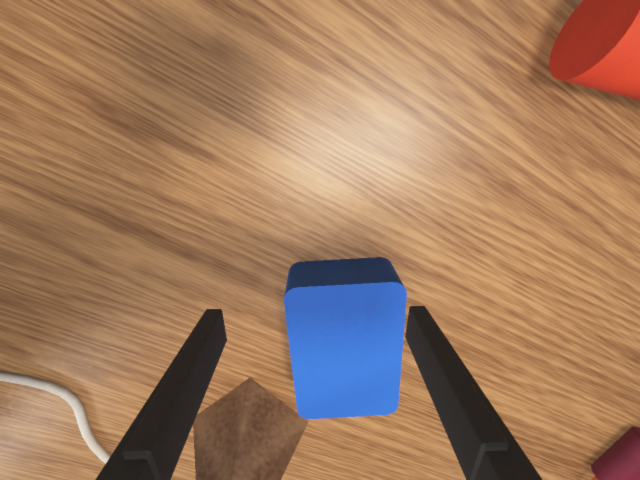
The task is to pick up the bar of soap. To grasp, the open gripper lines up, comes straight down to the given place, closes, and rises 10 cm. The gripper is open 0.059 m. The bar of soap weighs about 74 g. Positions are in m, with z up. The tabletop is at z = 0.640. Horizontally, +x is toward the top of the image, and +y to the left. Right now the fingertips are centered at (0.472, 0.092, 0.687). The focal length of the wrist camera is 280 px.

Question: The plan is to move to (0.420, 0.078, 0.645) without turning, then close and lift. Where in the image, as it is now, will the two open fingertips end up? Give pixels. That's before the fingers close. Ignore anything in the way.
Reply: (288, 349) and (398, 347)

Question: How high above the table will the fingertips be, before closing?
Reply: 0.005 m

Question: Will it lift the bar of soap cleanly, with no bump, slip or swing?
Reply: Yes

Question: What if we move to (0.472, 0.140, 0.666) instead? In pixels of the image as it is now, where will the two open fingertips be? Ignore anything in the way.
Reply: (117, 290) and (269, 288)

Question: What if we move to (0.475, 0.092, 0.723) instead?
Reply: (170, 428) and (462, 421)
